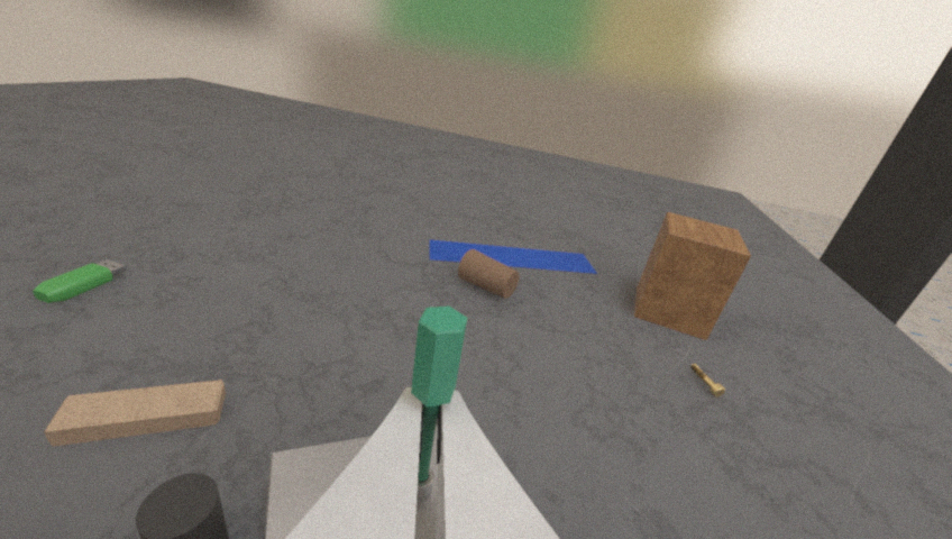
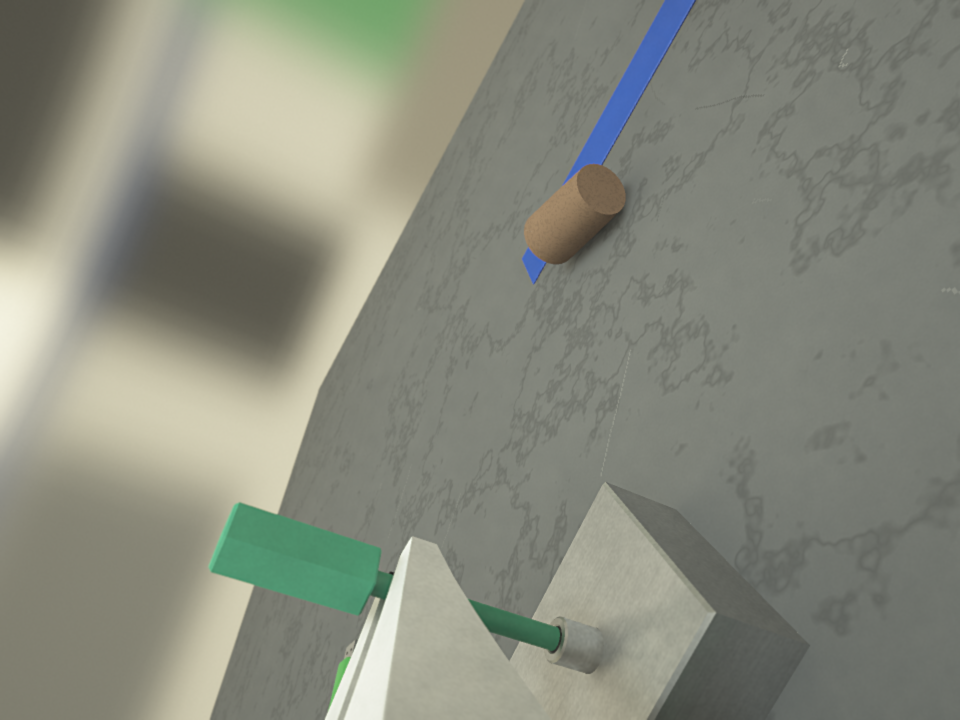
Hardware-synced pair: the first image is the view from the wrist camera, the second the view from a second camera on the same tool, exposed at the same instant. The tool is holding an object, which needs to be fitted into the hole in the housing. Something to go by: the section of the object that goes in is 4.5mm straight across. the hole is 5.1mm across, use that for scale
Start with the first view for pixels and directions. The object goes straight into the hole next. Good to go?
Yes. It's lined up and straight, so slide it straight in.

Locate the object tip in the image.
[421, 474]

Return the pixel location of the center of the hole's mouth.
[421, 475]

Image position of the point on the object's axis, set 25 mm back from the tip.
[428, 424]

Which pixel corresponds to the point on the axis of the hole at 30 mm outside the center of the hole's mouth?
[430, 413]

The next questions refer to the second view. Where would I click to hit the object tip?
[553, 638]

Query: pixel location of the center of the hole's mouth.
[554, 638]

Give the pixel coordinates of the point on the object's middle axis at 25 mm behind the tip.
[437, 602]

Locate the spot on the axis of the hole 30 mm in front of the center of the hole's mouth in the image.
[414, 595]

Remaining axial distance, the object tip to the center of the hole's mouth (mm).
0 mm

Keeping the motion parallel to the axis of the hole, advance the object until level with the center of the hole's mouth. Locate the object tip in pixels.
[554, 638]

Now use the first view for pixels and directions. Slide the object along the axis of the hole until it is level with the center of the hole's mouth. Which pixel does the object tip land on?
[421, 475]
